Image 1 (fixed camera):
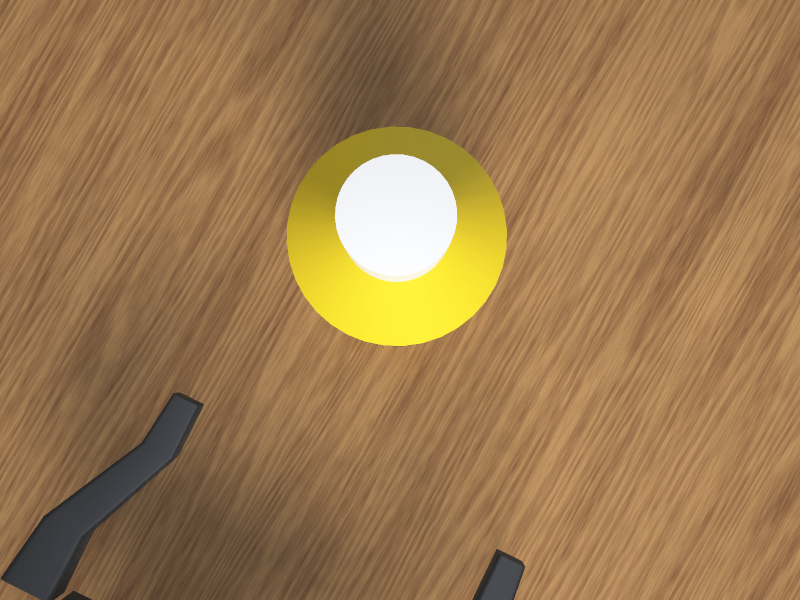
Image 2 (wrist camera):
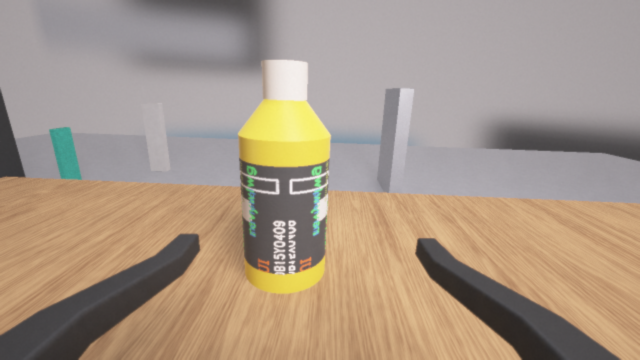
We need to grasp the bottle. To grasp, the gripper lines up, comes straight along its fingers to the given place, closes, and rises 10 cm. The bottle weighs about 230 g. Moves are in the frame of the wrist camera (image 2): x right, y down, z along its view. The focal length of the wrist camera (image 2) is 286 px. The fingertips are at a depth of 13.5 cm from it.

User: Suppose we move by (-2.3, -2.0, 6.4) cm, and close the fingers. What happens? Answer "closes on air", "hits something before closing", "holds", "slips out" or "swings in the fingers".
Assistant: holds
